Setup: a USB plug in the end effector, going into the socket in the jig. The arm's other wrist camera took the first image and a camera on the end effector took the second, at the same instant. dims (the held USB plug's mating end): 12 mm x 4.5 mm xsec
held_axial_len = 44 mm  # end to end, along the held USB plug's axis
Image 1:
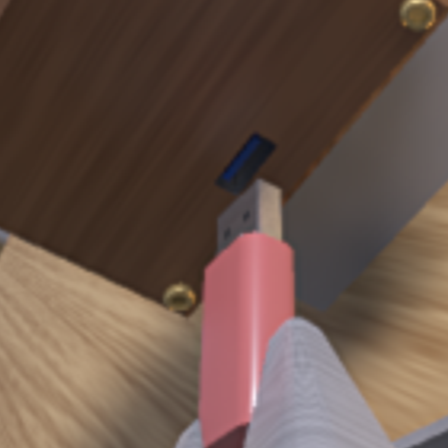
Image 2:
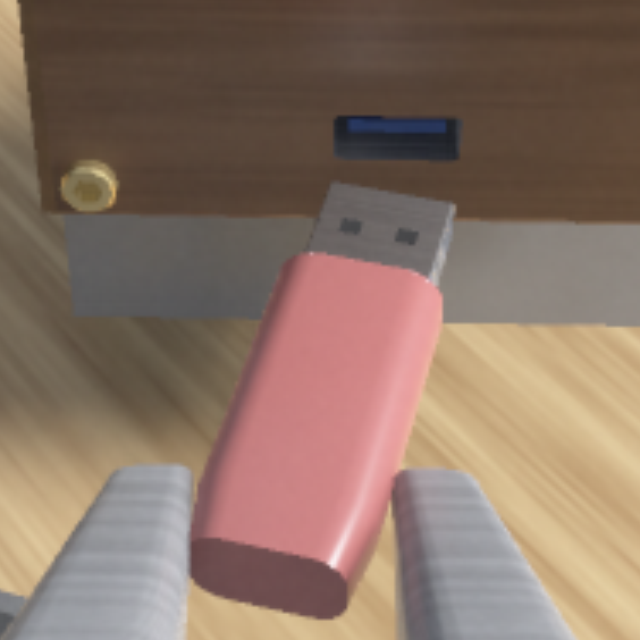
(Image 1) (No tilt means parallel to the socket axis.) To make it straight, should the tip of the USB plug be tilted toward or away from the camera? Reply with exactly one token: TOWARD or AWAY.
AWAY

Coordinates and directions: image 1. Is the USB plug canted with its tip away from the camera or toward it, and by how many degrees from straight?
Tip toward the camera, 15°

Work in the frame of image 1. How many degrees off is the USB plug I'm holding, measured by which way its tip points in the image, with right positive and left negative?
4°

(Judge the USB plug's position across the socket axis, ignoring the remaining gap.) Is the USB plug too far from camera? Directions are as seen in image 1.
Yes
